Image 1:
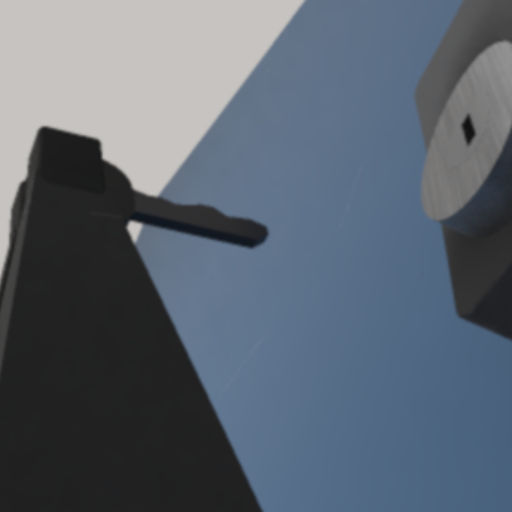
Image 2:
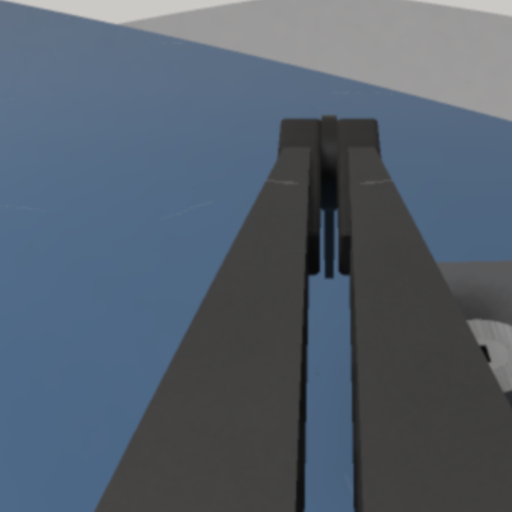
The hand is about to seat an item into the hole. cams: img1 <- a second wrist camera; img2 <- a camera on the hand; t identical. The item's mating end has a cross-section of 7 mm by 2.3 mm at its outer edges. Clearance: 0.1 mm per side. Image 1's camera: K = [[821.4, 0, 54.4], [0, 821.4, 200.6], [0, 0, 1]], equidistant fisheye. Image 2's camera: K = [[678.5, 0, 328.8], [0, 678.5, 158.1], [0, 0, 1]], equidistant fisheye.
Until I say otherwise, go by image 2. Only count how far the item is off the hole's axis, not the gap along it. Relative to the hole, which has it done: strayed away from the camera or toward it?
away

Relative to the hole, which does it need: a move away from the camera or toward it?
toward

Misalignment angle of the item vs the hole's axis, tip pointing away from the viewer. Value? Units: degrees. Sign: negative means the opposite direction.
16.3

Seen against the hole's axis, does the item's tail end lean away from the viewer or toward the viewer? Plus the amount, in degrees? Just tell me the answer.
16.3° toward

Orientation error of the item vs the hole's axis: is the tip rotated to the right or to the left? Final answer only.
left

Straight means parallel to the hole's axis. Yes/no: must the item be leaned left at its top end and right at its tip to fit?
yes

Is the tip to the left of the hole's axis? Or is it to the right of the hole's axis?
left

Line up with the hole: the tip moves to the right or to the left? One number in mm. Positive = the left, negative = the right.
-40.4

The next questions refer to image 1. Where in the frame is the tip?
(265,234)

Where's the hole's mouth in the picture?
(468,129)

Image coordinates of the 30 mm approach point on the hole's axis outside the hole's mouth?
(300,50)

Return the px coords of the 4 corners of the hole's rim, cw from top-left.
(469,112), (476,134), (468,147), (461,125)

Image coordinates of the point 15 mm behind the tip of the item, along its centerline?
(191,217)

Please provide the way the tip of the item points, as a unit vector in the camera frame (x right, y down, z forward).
[0.96, 0.22, 0.17]

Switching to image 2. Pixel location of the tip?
(329,275)

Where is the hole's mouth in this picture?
(484,353)

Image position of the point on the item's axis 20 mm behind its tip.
(329,217)

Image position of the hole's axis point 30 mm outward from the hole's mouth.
(497,253)

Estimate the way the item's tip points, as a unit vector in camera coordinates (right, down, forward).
[0.00, 0.78, 0.62]

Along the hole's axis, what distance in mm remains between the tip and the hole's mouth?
18.7 mm

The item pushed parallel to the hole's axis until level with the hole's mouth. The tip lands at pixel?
(329,335)

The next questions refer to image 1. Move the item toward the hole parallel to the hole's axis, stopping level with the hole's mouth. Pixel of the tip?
(352,272)
